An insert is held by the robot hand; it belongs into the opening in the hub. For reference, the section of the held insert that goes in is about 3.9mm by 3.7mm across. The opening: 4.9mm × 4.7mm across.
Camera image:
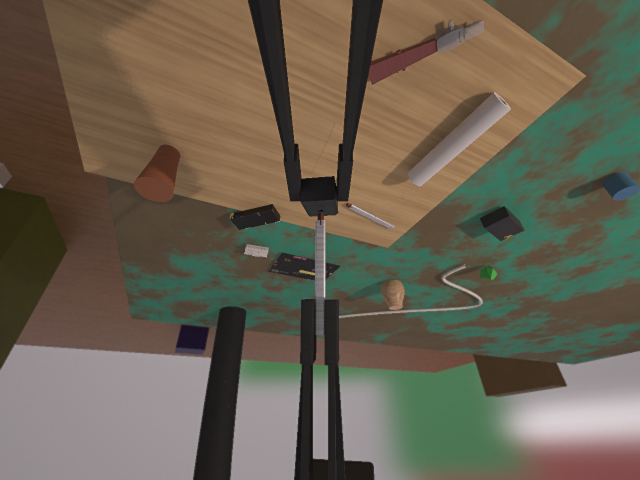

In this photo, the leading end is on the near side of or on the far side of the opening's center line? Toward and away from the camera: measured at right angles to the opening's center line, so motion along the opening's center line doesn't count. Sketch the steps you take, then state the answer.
Leading end at (320, 213), opening at (320, 211)
Gap along the axis ≈ 2.6 mm
Pushed straight in, it lands at (320, 209)
Its miss has a component of 1.8 px to the near side
Scale that way ≈ 0.49 px/mm
Offset = 1.8 / 0.49 = 3.7 mm
So: Near side
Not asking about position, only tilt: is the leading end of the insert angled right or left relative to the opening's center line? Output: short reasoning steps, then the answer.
Leading end at (320, 213)
50 mm back along its center line: (320, 299)
If it were straight, that would be at (323, 299)
The difference has a component of 3.1 px left
At about 1.78 px/mm, that's 3.1 / 1.78 = 1.7 mm
Its tail end leans asin(1.7 / 50) = 2° that way, so its leading end points right
So: Right
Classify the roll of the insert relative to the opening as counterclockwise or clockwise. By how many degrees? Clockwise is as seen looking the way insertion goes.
Unclear from this view: probably between 25 degrees clockwise and 46 degrees counterclockwise. A closer look or another angle would help.
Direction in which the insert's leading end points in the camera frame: [0.00, -0.98, 0.19]
